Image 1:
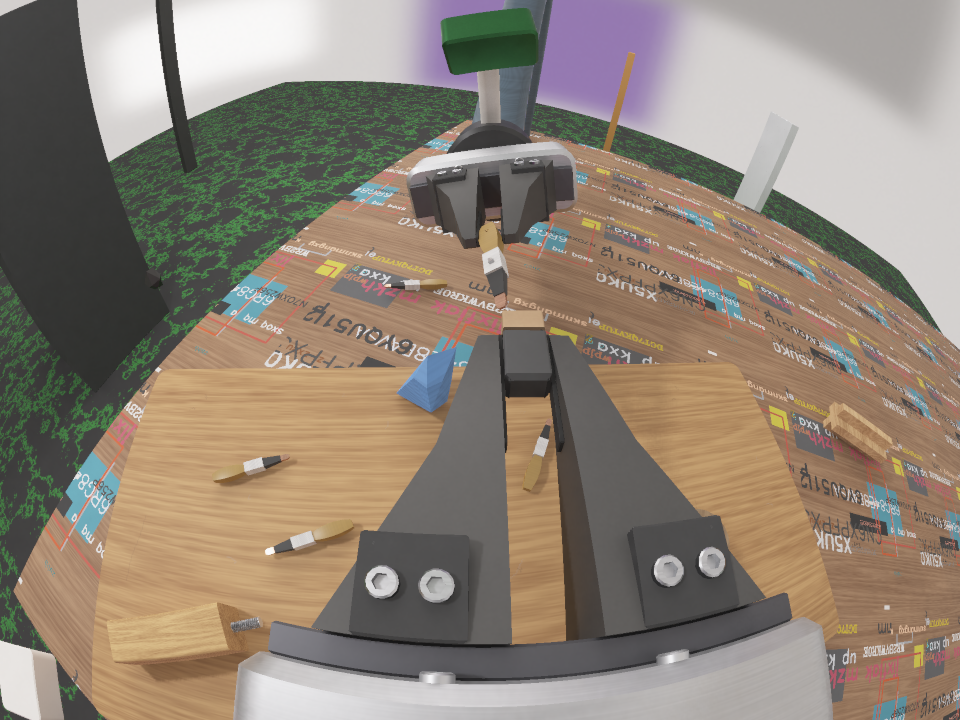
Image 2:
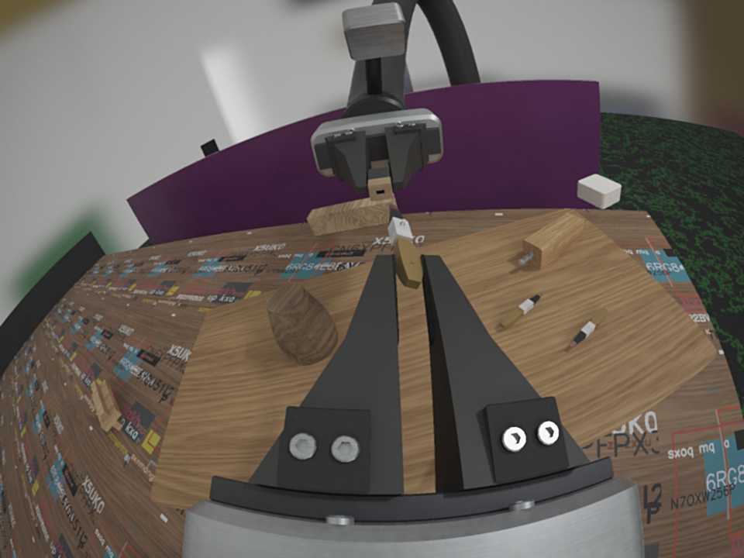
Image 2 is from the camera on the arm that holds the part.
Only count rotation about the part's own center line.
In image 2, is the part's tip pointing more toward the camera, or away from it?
away
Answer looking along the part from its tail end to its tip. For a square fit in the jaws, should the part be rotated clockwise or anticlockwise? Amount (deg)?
20.1° anticlockwise
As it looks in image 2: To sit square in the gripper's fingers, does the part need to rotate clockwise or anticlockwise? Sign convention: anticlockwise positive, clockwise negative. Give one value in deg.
20.1
